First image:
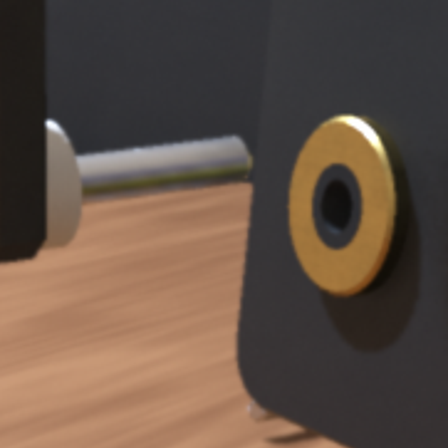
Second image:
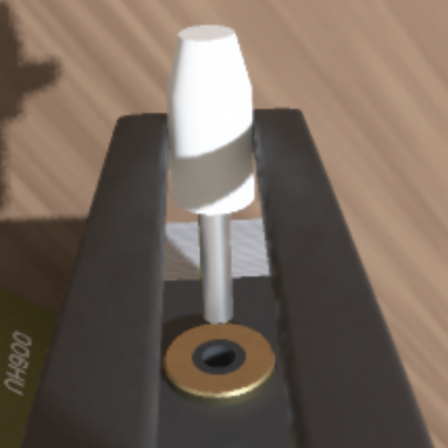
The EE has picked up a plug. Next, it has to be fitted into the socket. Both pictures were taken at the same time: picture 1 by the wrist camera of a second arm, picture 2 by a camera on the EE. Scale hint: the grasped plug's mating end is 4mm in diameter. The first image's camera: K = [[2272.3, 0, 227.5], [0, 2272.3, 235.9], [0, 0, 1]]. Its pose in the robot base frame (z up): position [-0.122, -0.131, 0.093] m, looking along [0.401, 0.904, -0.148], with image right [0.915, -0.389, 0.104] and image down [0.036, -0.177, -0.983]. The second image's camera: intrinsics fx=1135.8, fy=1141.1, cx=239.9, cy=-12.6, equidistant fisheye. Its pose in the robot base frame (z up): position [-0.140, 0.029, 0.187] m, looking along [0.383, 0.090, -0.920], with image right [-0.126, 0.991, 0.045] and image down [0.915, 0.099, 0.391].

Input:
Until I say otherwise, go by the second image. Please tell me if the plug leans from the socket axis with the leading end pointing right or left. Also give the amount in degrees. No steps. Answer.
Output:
Left, 1°
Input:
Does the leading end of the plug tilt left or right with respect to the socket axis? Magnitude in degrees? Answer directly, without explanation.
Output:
Left, 1°
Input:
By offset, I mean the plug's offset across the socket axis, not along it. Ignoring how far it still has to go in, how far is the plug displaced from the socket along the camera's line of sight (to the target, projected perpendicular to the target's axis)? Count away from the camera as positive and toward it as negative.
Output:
-4 mm
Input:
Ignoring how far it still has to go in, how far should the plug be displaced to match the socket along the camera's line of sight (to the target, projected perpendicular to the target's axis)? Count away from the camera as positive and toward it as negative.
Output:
+4 mm
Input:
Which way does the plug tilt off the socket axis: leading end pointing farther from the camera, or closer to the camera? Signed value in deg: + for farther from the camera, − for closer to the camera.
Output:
-8
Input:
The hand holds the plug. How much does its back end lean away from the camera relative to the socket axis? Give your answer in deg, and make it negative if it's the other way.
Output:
8
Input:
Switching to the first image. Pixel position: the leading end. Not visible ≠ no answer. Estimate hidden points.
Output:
(242, 159)
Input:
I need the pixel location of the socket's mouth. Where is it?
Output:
(336, 206)
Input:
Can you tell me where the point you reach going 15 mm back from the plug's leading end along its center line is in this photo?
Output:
(85, 180)
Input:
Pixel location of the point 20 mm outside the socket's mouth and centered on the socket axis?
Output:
(138, 202)
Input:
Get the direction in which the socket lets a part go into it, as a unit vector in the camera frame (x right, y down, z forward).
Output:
[0.84, 0.01, 0.54]
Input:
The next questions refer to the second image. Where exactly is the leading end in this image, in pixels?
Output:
(218, 318)
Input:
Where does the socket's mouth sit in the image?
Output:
(218, 356)
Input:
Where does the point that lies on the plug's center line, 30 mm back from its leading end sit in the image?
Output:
(209, 106)
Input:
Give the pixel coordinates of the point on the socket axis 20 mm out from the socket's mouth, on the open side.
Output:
(212, 241)
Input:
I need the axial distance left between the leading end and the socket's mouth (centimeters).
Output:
1.0 cm
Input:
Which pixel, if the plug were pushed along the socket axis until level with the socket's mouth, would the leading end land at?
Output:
(221, 375)
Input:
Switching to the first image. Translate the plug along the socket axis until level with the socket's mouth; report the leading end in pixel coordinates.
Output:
(340, 162)
